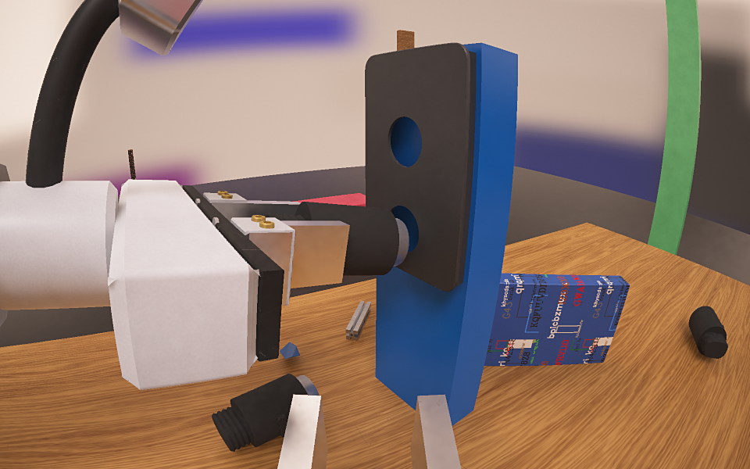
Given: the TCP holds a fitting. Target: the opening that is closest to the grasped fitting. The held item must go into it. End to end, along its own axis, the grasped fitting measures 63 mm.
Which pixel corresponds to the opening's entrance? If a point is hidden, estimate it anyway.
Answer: (402, 229)
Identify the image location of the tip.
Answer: (396, 242)
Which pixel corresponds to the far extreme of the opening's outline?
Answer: (388, 233)
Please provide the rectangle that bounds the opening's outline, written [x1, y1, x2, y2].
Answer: [387, 205, 418, 252]
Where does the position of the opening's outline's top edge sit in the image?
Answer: (395, 206)
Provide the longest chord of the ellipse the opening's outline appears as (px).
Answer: 48
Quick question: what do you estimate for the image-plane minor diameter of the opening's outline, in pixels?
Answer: 30
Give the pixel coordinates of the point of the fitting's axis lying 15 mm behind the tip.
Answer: (369, 241)
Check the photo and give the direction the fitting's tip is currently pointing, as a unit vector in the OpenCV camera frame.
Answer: [0.89, 0.05, 0.45]
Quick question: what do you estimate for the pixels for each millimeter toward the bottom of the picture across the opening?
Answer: 2.1
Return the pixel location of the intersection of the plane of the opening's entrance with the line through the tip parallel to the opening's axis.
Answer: (401, 240)
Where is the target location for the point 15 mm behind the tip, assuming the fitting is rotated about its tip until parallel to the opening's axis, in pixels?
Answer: (372, 249)
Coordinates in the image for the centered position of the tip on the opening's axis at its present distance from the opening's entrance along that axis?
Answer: (397, 230)
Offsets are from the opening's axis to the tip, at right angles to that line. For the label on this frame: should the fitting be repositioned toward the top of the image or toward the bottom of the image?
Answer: Top
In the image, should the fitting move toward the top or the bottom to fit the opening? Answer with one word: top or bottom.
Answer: top
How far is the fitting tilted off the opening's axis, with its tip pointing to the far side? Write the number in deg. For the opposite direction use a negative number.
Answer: -6
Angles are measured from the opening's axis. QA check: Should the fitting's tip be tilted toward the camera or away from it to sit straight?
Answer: The tip should be tilted 6° away from the camera.
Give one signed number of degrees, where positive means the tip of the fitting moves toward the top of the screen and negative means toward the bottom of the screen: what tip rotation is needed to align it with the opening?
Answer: 15
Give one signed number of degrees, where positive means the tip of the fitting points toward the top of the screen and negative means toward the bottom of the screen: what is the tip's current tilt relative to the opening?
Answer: -15
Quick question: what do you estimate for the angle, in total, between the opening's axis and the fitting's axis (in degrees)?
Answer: 16
